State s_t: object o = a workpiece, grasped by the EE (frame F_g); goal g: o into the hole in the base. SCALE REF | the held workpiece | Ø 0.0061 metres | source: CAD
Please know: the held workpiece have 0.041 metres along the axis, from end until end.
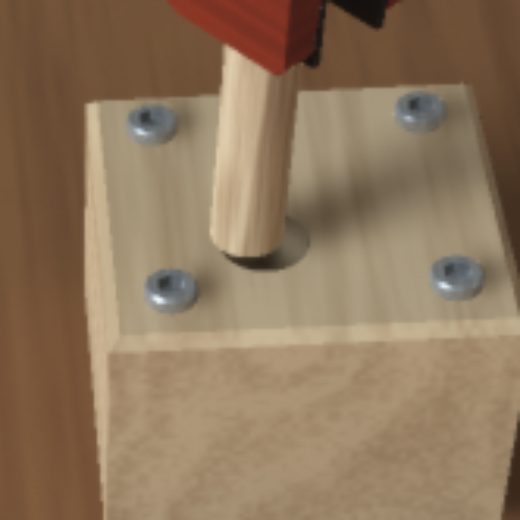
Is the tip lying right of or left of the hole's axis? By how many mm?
left, 1.5 mm
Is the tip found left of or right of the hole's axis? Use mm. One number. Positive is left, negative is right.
1.5
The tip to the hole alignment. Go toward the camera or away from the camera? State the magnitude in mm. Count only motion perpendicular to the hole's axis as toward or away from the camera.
away, 1.3 mm
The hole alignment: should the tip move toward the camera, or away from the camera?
away
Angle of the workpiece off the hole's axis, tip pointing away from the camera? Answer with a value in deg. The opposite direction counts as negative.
0.7
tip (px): (246, 233)
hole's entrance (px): (264, 241)
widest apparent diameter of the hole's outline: 92 px
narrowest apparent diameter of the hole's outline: 59 px
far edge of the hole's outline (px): (266, 212)
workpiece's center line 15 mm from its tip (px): (260, 87)
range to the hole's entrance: 23.4 cm
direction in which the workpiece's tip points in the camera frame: [0.03, 0.64, 0.77]
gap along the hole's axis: 1.9 mm
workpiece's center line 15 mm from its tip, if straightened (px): (256, 86)
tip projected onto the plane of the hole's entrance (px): (245, 251)
